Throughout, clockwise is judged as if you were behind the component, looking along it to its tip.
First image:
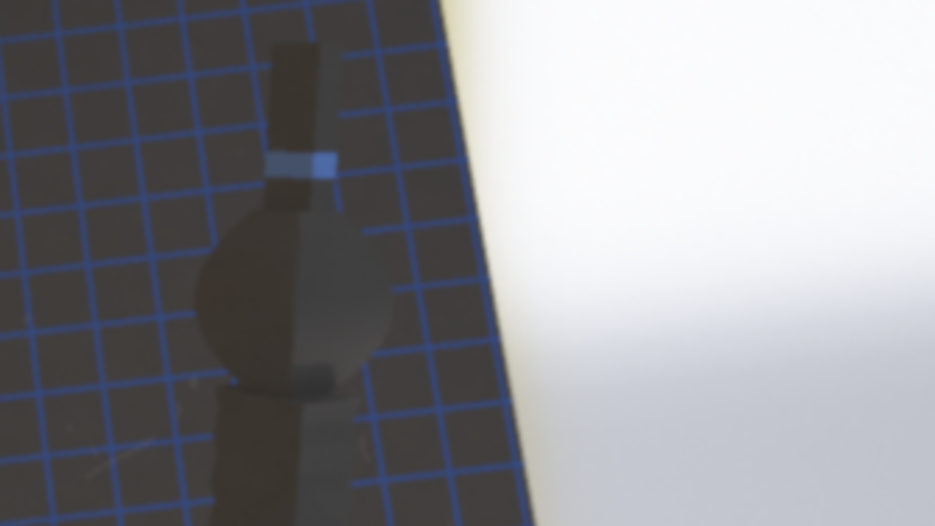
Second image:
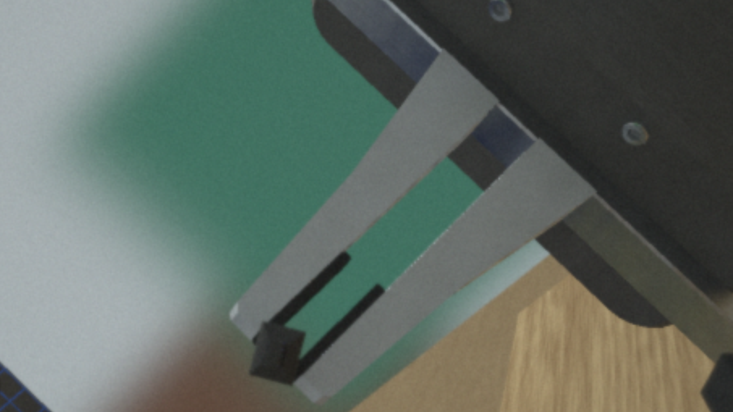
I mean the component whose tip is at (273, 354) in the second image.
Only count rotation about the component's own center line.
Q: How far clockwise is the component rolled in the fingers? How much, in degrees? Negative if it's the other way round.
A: 30.6
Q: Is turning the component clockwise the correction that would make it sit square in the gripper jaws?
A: no
